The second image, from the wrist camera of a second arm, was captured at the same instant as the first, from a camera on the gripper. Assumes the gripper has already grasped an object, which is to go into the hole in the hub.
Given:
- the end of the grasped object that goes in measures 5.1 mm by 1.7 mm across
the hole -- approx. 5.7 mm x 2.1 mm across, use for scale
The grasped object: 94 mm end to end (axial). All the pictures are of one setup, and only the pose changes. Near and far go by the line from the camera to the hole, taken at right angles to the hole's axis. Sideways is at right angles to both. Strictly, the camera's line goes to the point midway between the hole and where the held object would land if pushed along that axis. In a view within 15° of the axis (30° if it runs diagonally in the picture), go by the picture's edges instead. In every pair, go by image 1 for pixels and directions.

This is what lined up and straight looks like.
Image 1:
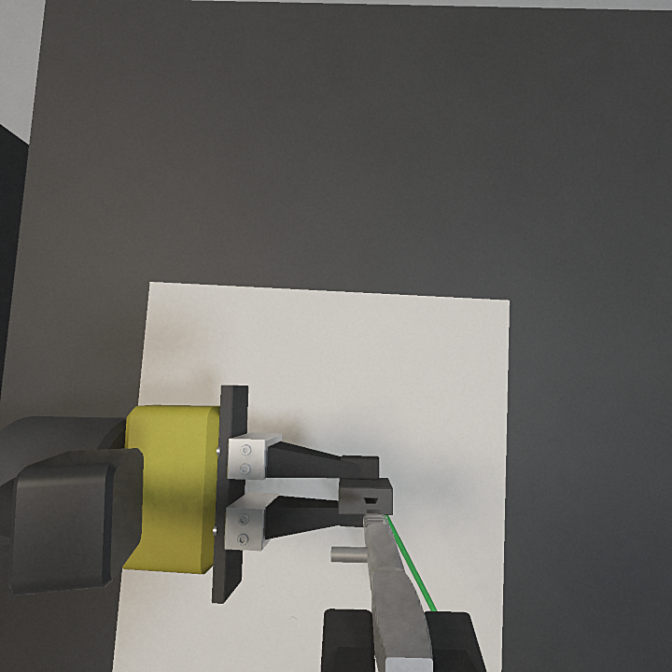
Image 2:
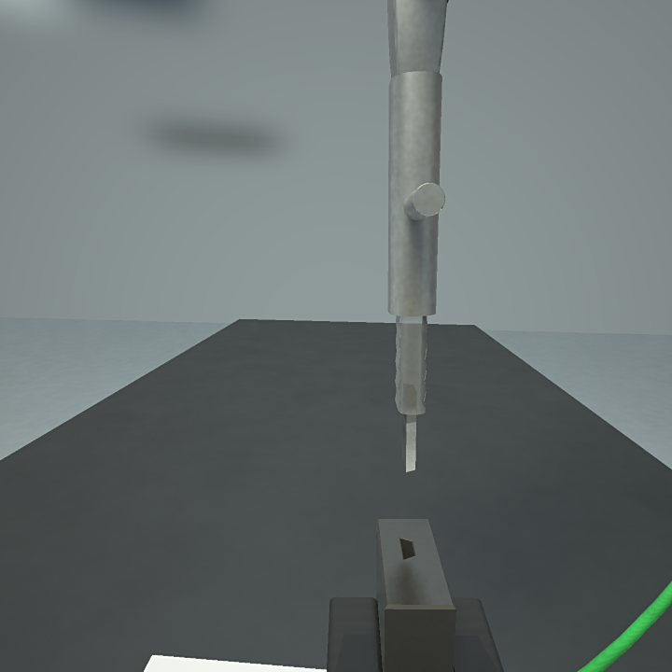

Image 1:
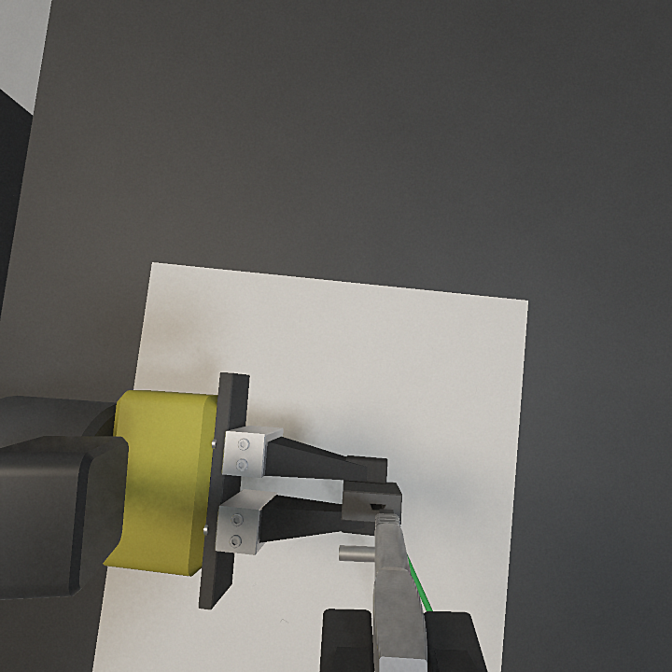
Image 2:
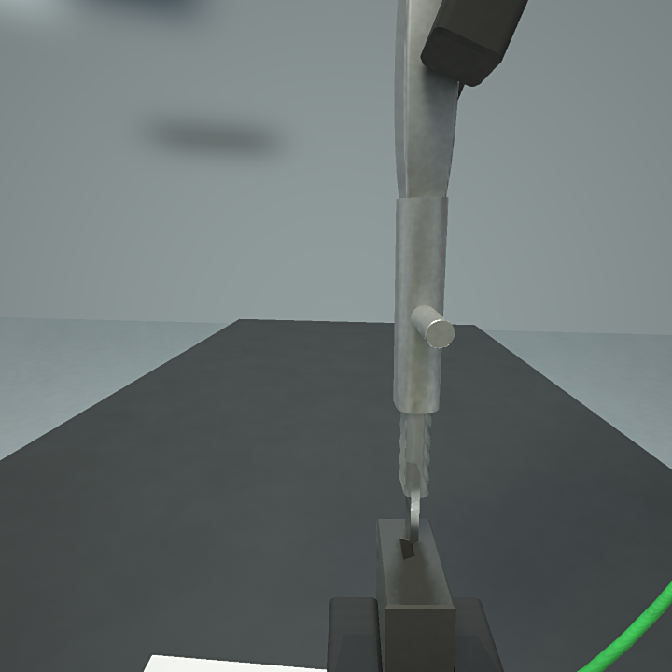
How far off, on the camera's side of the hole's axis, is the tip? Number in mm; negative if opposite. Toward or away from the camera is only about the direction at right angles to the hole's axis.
-2.2
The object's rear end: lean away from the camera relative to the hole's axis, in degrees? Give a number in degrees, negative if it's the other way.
-1.2
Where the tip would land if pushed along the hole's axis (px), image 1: (386, 511)

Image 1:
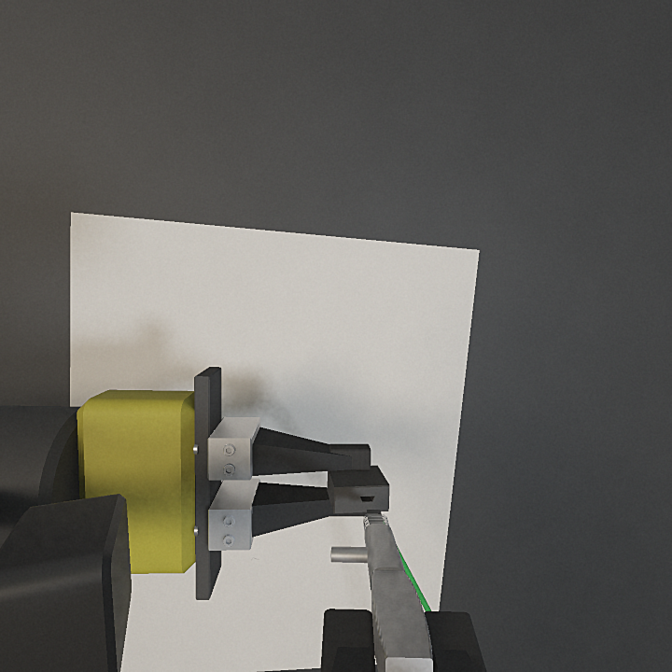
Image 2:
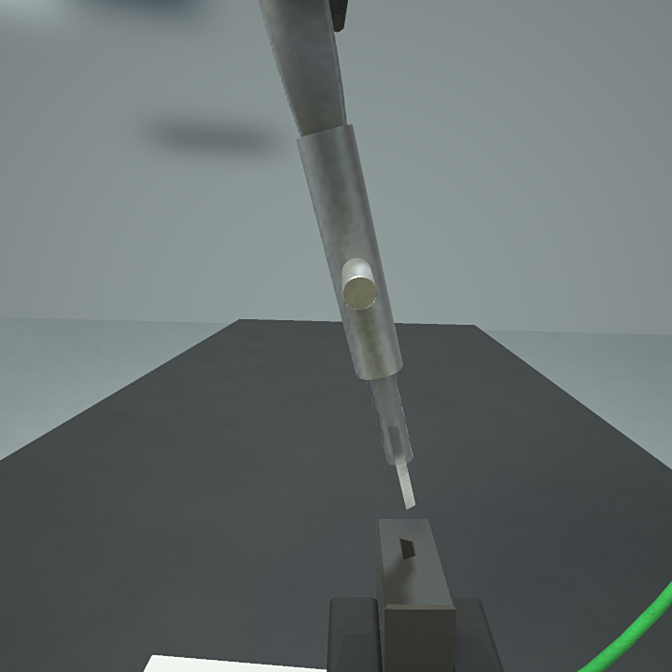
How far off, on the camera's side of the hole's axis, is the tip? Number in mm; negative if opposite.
-0.1
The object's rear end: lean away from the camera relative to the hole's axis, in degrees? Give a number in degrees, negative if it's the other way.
-15.5
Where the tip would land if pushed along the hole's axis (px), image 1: (367, 499)

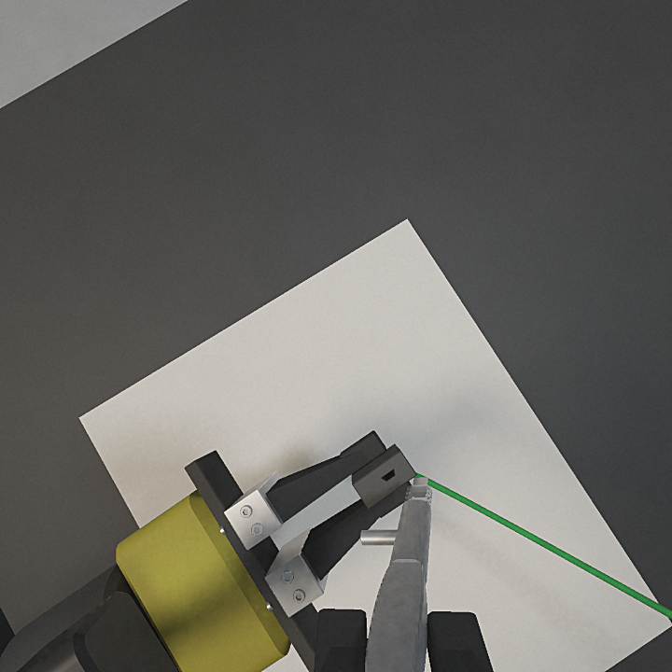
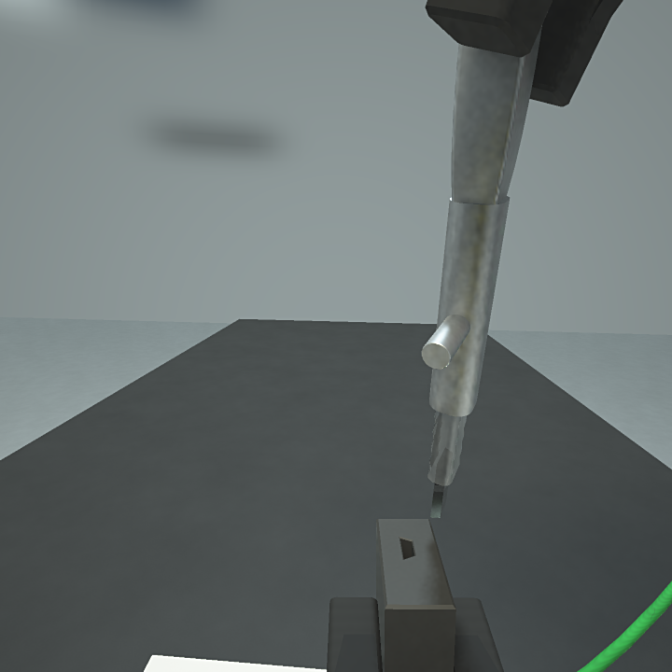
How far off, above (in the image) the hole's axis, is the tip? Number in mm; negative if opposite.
-1.0
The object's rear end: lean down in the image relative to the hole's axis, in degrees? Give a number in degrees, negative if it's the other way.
9.4
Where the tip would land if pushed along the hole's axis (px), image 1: (420, 478)

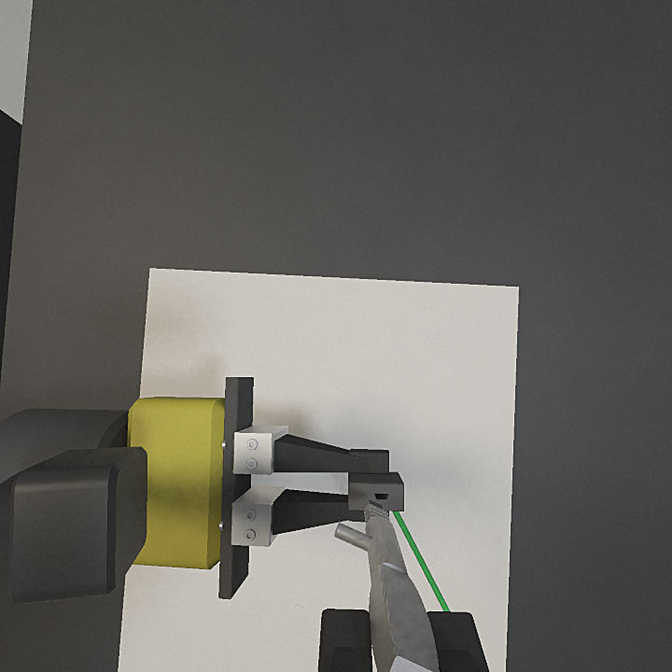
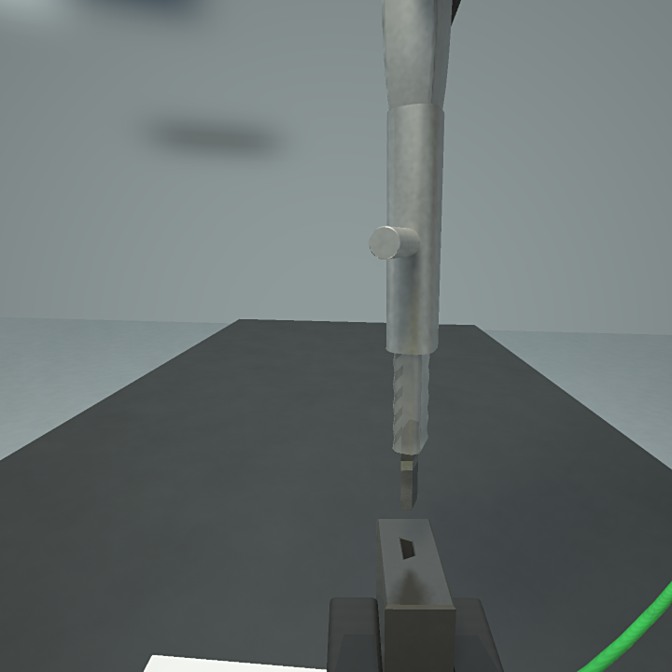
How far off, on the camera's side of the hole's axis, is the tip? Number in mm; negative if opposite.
1.1
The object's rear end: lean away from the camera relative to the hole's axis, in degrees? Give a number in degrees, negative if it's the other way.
0.0
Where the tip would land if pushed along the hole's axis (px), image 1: (372, 495)

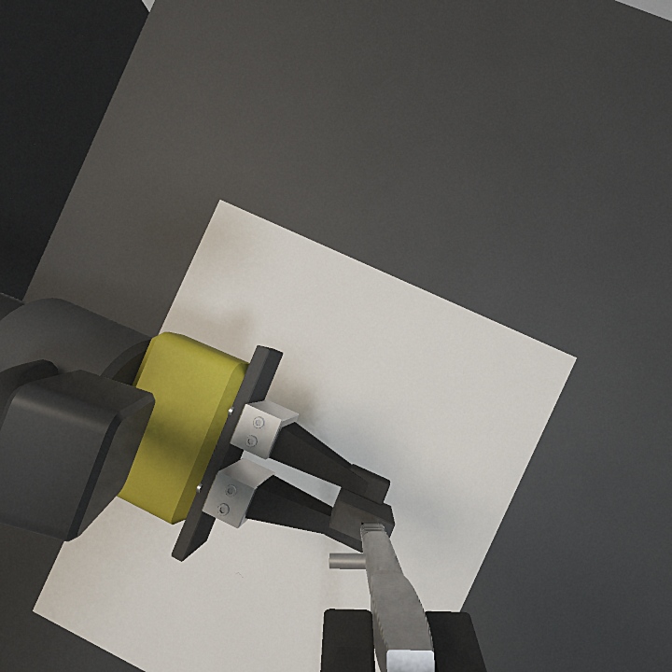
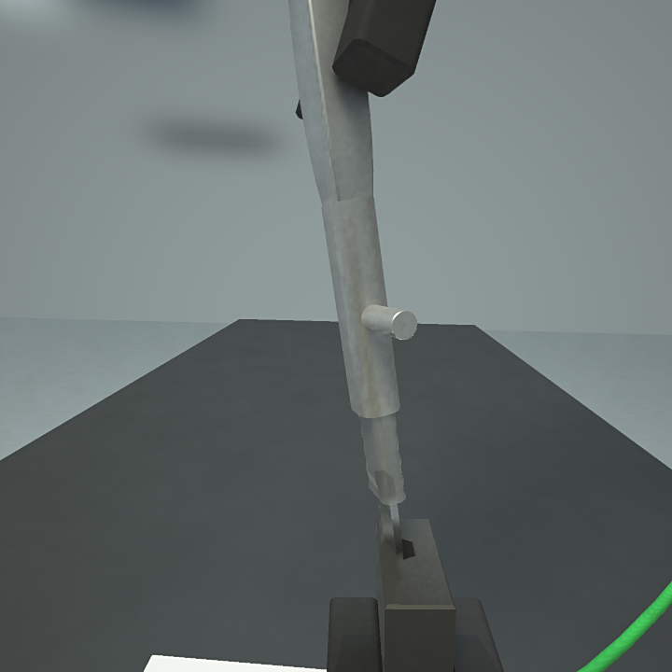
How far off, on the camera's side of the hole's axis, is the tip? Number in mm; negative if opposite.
2.1
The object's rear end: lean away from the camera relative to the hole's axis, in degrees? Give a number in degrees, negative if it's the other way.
-6.7
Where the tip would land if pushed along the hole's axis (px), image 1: (370, 522)
